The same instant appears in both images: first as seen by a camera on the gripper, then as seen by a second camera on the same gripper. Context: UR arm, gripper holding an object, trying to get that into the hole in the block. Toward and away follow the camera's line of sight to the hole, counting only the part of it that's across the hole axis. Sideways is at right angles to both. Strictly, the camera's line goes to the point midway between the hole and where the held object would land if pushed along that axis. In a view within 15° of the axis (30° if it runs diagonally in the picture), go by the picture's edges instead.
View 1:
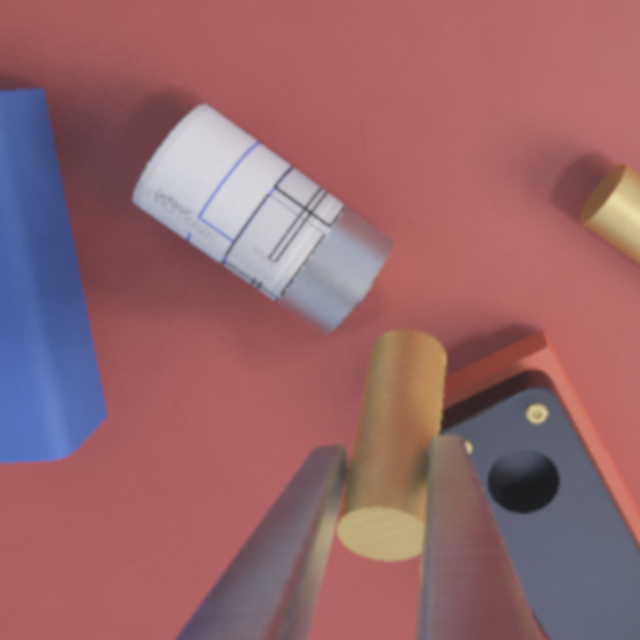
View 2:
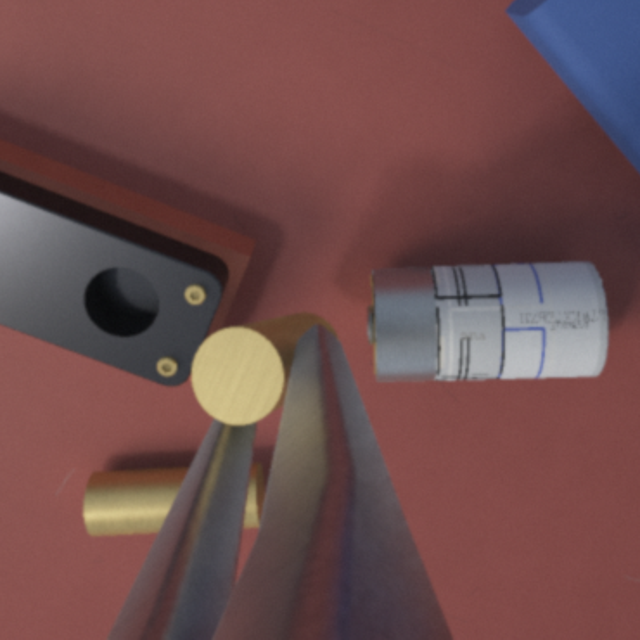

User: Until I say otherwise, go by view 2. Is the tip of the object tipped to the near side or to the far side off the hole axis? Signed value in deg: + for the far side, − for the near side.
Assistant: +14
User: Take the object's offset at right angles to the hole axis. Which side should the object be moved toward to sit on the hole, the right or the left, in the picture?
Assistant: left
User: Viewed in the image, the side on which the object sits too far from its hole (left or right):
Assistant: Right
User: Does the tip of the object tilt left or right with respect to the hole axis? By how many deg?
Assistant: right, 18°
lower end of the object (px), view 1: (408, 356)
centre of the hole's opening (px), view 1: (523, 481)
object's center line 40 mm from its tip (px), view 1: (385, 519)
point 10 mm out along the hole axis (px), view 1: (527, 505)
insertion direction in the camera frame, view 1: [0.02, -0.30, 0.95]
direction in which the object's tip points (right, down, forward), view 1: [0.07, -0.65, 0.76]
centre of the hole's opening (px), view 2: (121, 302)
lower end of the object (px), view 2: (304, 349)
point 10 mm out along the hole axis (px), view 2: (108, 321)
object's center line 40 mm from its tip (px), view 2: (243, 373)
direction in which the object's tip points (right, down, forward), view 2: [0.23, 0.05, 0.97]
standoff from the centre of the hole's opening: 4.4 mm
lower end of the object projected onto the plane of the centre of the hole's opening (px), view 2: (305, 340)
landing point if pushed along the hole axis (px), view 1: (409, 349)
